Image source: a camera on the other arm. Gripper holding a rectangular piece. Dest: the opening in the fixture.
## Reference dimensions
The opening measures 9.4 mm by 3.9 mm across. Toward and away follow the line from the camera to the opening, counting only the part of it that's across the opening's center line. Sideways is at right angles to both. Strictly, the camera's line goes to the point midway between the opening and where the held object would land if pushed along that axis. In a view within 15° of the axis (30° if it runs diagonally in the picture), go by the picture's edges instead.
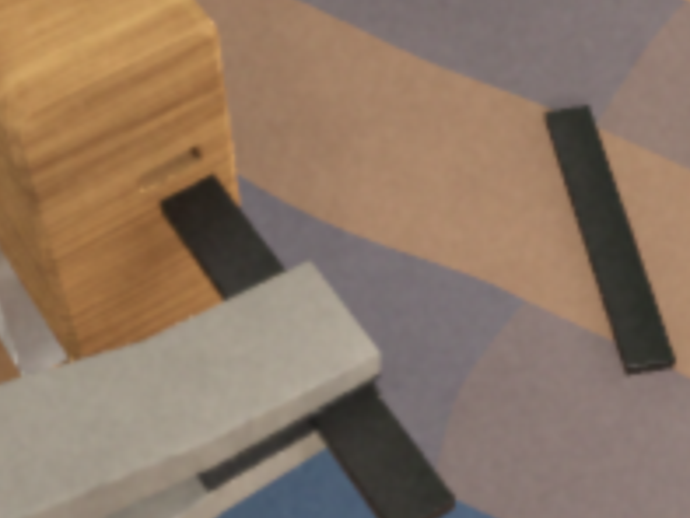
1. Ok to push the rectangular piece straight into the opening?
Yes. It's lined up and straight, so slide it straight in.

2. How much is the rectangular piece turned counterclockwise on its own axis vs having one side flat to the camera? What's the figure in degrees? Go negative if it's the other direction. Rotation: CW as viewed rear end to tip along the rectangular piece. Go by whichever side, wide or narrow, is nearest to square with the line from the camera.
-15

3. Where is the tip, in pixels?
(187, 192)

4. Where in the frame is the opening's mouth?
(170, 169)

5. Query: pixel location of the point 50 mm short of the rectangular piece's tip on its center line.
(388, 470)

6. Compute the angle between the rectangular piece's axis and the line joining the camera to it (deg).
57 degrees

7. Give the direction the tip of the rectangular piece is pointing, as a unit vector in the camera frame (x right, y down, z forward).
[-0.50, -0.65, 0.57]

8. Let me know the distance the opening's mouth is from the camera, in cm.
24.6 cm

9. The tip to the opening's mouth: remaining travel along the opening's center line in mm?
4.8 mm

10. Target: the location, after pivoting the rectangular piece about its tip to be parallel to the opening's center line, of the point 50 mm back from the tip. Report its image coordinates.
(388, 470)

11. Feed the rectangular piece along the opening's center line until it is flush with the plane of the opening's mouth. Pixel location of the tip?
(170, 169)

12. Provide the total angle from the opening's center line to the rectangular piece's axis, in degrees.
0 degrees
